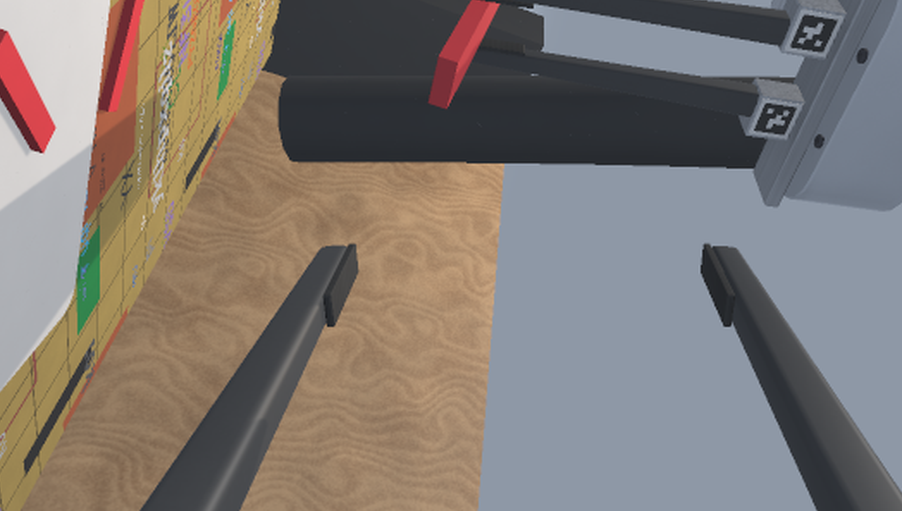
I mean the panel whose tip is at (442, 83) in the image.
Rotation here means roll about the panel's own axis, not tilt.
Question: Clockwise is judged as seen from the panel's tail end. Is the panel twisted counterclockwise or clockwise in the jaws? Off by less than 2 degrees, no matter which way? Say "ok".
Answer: counterclockwise
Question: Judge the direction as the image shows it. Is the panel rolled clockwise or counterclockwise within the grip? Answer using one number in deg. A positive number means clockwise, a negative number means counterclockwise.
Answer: 6
